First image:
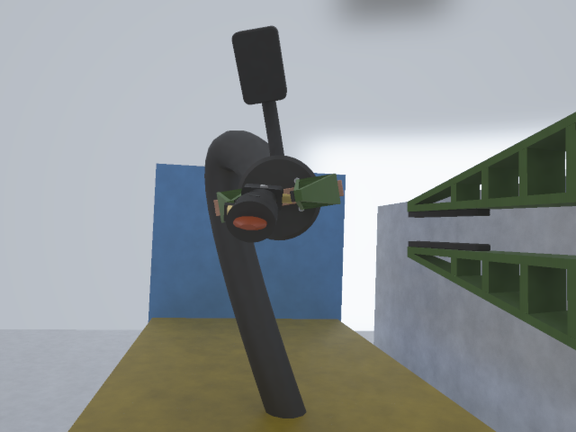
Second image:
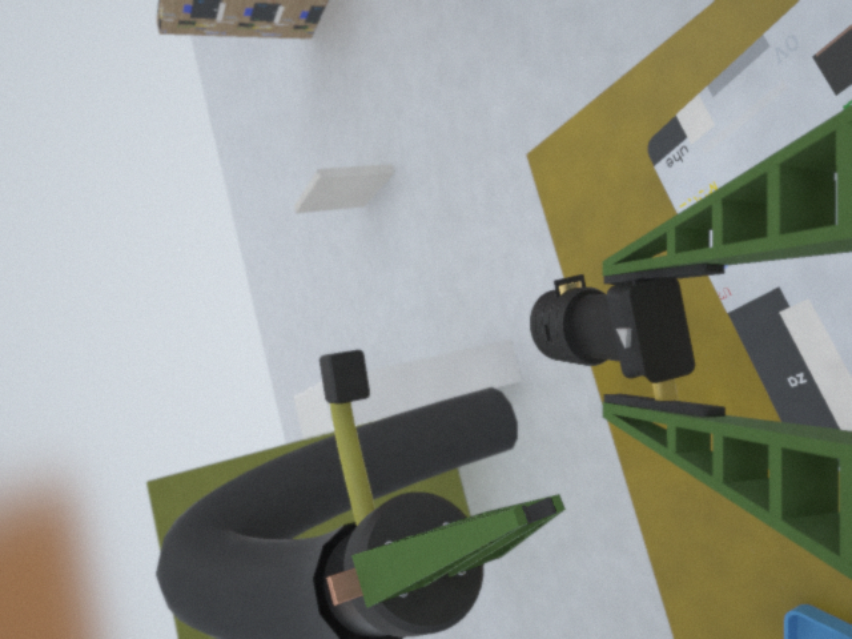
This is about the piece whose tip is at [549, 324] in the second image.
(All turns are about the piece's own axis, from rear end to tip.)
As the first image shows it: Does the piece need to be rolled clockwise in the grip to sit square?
no

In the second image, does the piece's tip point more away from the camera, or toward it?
away
